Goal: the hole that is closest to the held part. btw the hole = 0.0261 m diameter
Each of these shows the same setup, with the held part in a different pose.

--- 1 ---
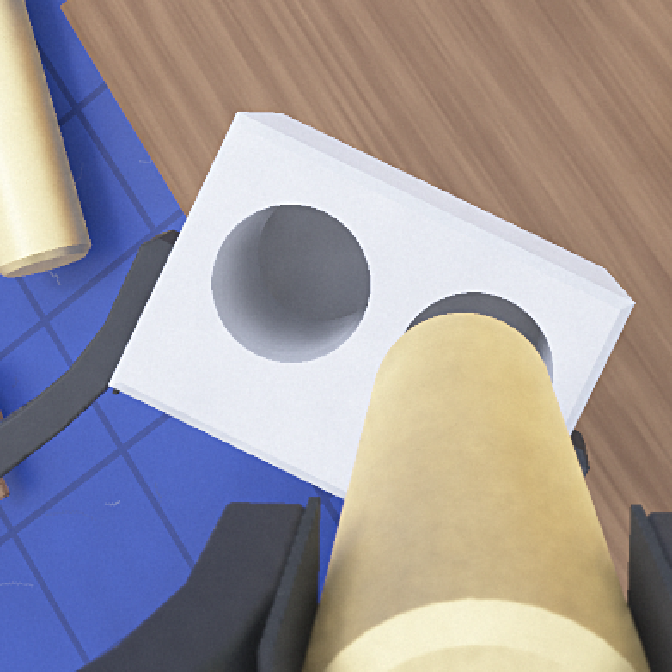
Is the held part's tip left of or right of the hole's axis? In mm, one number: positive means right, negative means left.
-1.6
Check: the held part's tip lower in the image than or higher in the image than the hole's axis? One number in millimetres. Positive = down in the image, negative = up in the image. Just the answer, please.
-1.5

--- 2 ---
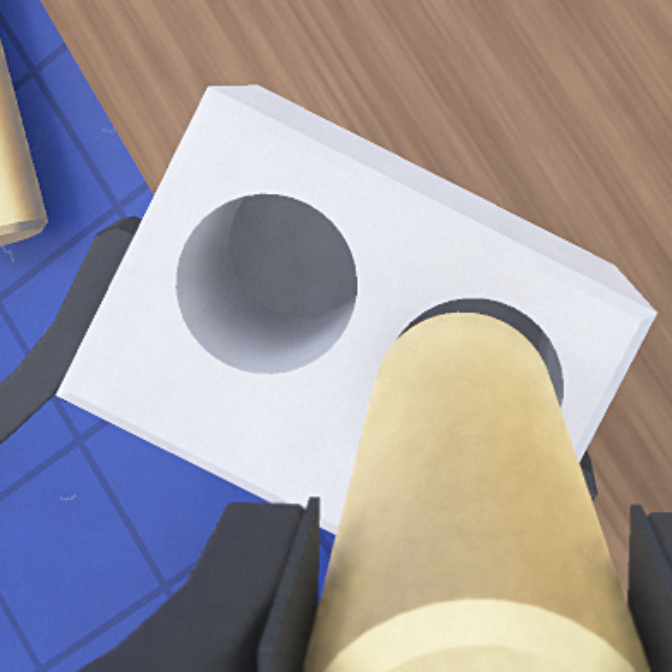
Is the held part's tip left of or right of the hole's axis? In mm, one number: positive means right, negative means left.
-1.6
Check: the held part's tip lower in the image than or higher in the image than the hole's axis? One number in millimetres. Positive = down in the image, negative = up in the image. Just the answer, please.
1.0

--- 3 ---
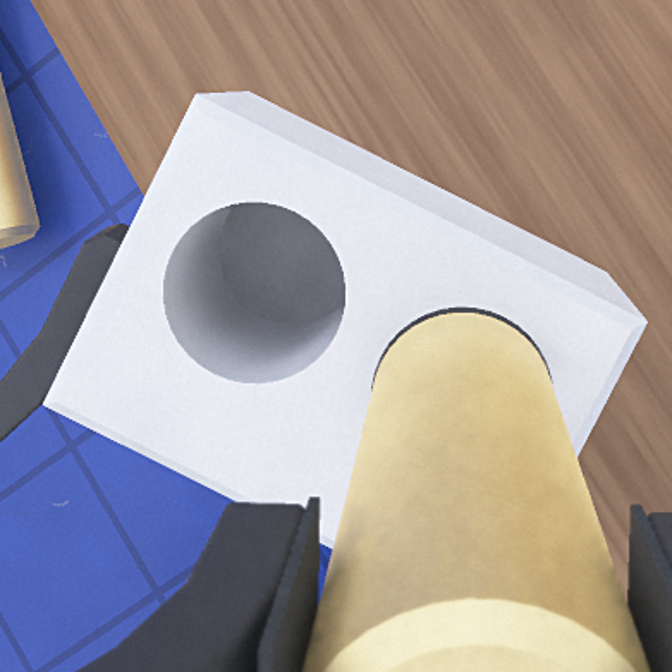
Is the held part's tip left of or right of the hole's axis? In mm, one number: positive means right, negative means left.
0.0
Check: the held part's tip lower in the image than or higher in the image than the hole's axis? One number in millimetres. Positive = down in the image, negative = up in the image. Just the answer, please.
0.0
